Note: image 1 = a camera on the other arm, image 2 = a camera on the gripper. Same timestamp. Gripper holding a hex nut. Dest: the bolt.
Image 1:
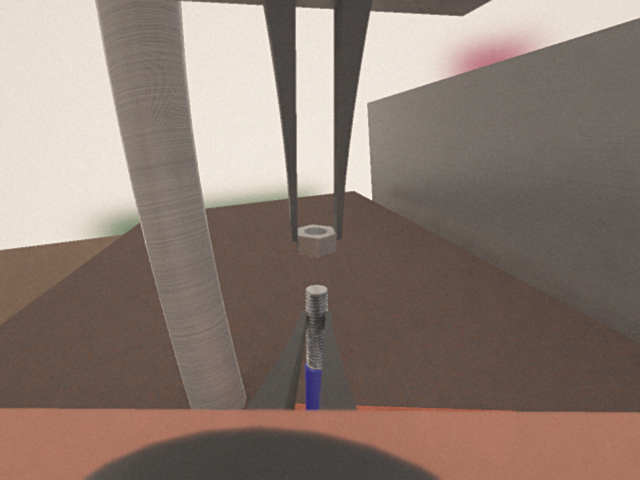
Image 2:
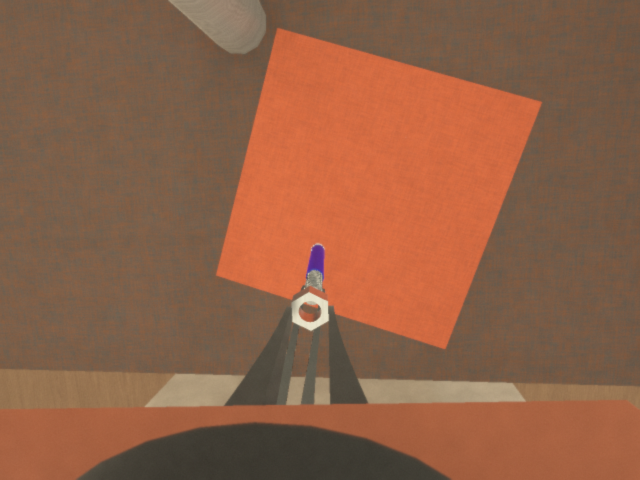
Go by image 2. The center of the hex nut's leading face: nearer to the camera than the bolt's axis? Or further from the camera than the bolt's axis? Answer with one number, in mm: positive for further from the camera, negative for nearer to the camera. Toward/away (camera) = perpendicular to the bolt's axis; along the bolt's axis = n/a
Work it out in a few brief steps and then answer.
Image 2: leading end at x=310, y=303, bolt at x=312, y=296
Image 1: leading end at x=315, y=249, bolt at x=316, y=288
Let g be the gap along the axis, d the offset away from image 2's camera, and s the offset to the right in image 2
s ≈ -0.4 mm
In image 2 it looks 3.5 mm out along the axis: 0.3 g + 0.95 d = 3.5
In image 1 it looks 16.8 mm out along the axis: 0.92 g - 0.38 d = 16.8
Solving: g = 17.5 mm, d = -1.8 mm
So: -1.8
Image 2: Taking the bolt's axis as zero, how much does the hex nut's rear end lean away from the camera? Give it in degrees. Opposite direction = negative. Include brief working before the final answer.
If it were straight, the hex nut would be seen about 19° from end-on
It's seen about 24° from end-on
Its rear end leans 24 - 19 = 5° further from the camera, so its leading end points nearer to the camera
So: 5
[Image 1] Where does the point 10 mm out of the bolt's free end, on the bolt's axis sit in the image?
x=316, y=267
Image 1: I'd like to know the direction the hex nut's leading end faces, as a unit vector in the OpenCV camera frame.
[-0.01, 0.94, 0.34]
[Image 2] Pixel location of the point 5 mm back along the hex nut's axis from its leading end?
x=310, y=308
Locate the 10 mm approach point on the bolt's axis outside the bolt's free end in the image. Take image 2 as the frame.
x=311, y=302
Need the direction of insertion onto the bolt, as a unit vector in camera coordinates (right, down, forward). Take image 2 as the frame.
[0.02, -0.15, 0.99]
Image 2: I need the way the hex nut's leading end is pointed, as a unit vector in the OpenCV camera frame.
[0.02, -0.24, 0.97]
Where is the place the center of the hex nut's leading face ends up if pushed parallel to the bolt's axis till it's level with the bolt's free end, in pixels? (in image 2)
x=312, y=292
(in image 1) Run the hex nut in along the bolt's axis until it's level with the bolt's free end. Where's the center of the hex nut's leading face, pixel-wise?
x=315, y=287
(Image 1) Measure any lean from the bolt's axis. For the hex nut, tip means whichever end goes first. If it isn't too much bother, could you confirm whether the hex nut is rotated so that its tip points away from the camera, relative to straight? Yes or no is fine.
Yes
